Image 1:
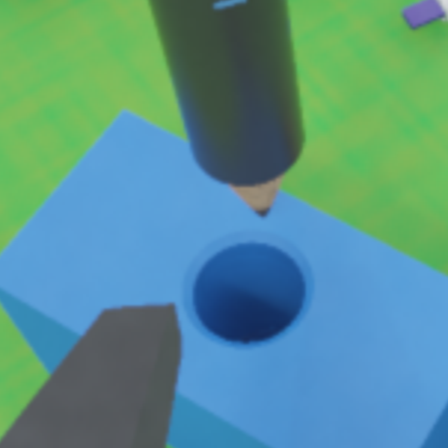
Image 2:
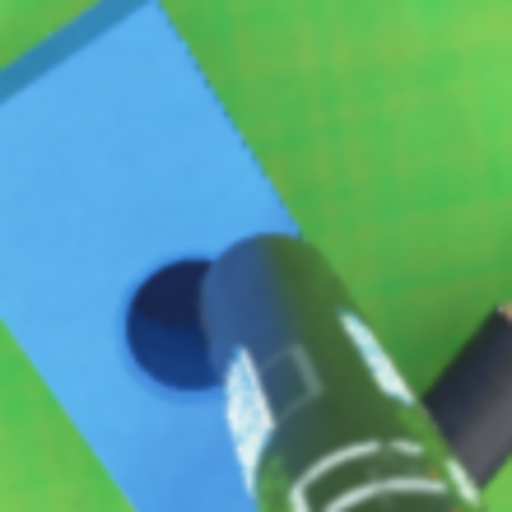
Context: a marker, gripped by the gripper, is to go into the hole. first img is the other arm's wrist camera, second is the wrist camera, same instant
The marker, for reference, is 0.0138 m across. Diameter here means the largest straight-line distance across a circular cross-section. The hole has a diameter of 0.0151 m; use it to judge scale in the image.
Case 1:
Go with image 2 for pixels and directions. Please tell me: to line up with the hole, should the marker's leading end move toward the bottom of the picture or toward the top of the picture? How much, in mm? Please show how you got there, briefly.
Leading end at (252, 265), hole at (194, 328)
Gap along the axis ≈ 3.2 mm
Pushed straight in, it lands at (250, 258)
Its miss has a component of 70.1 px toward the top of the picture
Scale that way ≈ 9.05 px/mm
Offset = 70.1 / 9.05 = 7.7 mm
Final answer: 7.7 mm down

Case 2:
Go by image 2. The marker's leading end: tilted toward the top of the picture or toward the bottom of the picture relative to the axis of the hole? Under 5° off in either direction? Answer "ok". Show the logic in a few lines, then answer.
Leading end at (252, 265)
50 mm back along its center line: (311, 395)
If it were straight, that would be at (311, 408)
The difference has a component of 12.2 px toward the top of the picture
At about 11.86 px/mm, that's 12.2 / 11.86 = 1.0 mm
Its back end leans asin(1.0 / 50) = 1° that way, so its leading end points toward the bottom of the picture
Final answer: ok

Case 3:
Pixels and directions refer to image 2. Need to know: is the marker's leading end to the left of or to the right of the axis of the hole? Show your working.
Leading end at (252, 265), hole at (194, 328)
Gap along the axis ≈ 3.2 mm
Pushed straight in, it lands at (250, 258)
Its miss has a component of 53.0 px to the right
Scale that way ≈ 9.2 px/mm
Offset = 53.0 / 9.2 = 5.8 mm
Final answer: right
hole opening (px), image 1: (248, 287)
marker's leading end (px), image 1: (263, 213)
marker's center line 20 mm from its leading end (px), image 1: (245, 124)
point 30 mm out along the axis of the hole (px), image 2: (215, 412)
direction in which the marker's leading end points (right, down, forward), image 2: [0.01, -0.38, 0.92]
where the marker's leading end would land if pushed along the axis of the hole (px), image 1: (265, 225)
